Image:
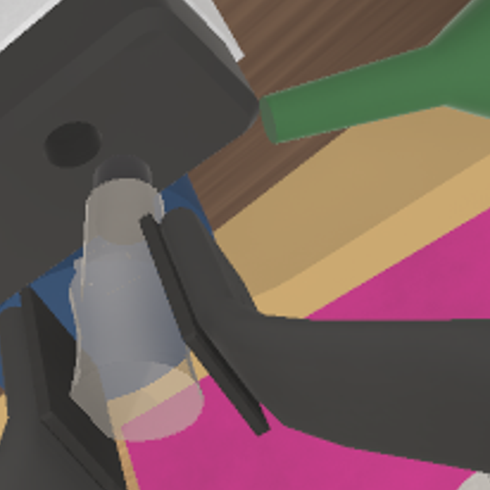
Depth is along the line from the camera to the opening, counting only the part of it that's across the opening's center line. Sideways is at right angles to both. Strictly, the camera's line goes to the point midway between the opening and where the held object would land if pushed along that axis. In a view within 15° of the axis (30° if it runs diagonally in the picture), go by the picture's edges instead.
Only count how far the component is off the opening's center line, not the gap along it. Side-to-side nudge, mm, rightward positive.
-4.6 mm

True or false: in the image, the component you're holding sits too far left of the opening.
False

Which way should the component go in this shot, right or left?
It should go left.

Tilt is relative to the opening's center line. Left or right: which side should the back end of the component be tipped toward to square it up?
Right

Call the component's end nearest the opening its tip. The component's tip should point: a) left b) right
a

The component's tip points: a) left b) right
b

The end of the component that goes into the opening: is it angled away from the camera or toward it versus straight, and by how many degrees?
Away from the camera, 5°

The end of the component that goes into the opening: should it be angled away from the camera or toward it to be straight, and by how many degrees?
Toward the camera, 5°

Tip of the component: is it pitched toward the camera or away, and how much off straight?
Away, 5°

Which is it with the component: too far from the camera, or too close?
Too close to the camera, 0.9 mm.
